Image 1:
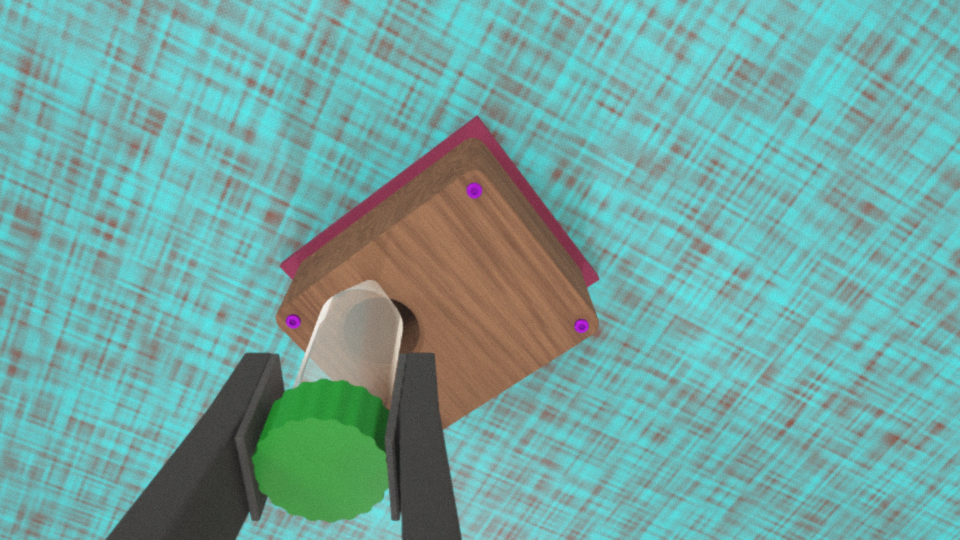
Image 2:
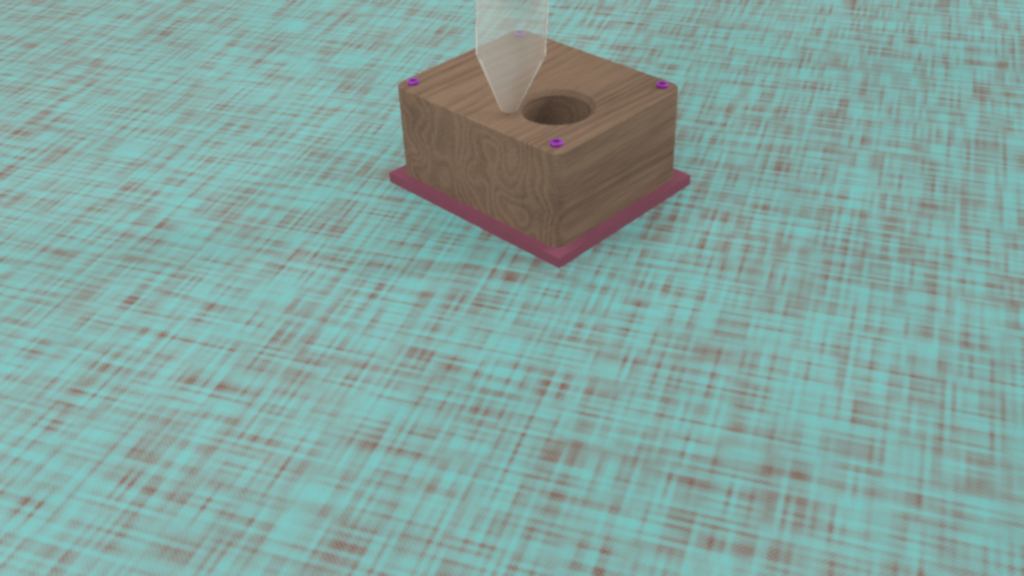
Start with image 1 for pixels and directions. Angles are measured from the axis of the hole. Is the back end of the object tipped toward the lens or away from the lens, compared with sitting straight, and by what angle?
Away from the lens, 4°

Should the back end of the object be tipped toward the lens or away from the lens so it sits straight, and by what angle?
Toward the lens, 4°

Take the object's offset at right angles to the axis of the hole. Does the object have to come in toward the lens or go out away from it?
out

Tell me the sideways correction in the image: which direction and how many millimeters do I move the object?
Right, 6.1 mm

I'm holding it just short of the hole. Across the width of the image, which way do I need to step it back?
To the right.

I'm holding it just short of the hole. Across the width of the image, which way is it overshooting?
To the left.
